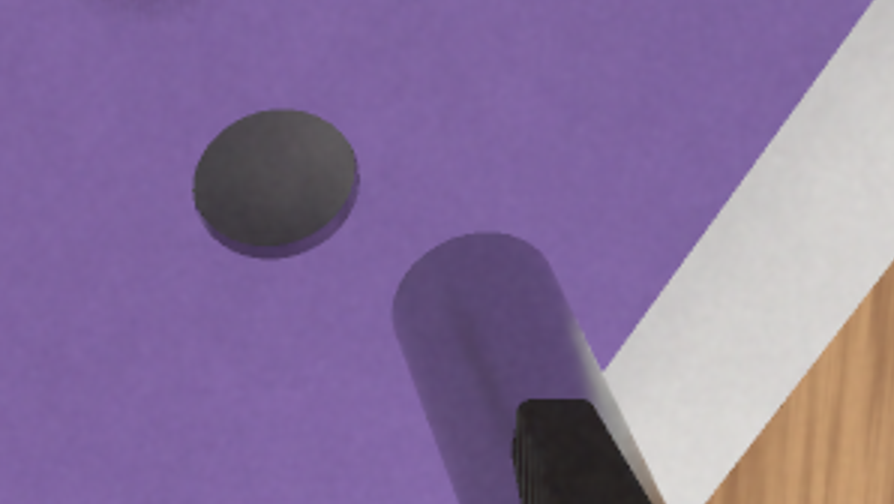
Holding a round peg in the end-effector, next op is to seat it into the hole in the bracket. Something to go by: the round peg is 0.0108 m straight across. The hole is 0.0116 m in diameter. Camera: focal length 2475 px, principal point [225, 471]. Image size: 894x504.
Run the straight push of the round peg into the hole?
No. Swing the round peg's tail end 2.7° towards the camera, pivoting on its tip. Shift the round peg 9.7 mm left and 4.1 mm towards the camera. Then push it straight in.
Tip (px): [474, 304]
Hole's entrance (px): [276, 185]
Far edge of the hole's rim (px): [301, 253]
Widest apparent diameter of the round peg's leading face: 170 px
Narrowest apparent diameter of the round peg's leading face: 136 px
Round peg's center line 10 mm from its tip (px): [512, 393]
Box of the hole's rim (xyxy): [193, 109, 359, 259]
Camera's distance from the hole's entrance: 17.1 cm
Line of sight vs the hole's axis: 29.0°
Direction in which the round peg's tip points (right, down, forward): [-0.15, -0.59, 0.79]
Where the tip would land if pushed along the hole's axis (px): [426, 186]
